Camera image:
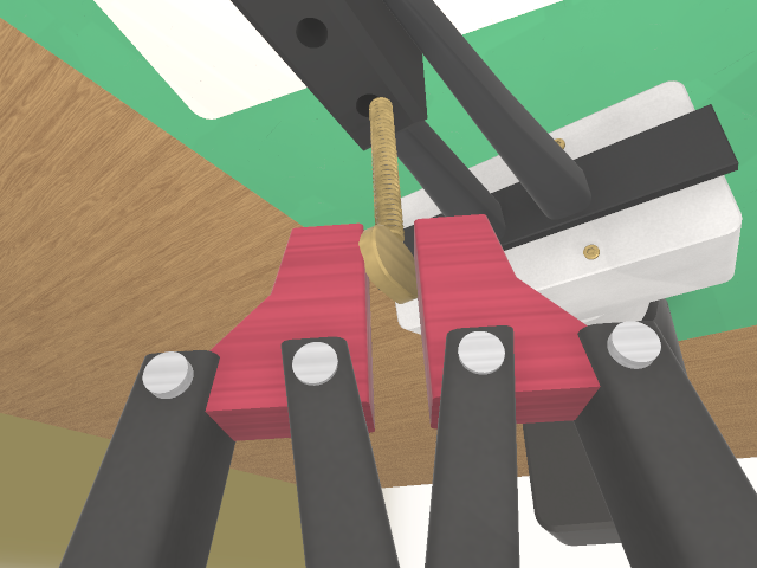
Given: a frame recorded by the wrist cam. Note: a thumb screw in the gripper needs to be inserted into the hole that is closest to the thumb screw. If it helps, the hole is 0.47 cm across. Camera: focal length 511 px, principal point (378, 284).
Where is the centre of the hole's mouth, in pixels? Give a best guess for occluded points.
(369, 106)

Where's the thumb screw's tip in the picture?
(380, 106)

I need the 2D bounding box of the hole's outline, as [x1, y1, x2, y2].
[355, 94, 383, 117]

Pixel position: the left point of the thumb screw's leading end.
(369, 106)

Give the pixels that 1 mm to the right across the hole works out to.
6.0

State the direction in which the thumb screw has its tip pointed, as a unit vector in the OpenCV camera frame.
[-0.04, -0.83, 0.56]

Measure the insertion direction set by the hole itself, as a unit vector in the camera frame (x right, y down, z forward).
[0.00, -0.84, 0.55]

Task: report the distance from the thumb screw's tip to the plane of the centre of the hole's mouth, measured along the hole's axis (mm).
0.2

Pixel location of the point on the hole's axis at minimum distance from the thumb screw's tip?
(369, 106)

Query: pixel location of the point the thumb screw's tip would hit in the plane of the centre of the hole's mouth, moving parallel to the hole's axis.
(380, 105)

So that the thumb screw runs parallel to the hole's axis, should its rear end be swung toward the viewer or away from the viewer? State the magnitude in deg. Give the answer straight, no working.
1° away
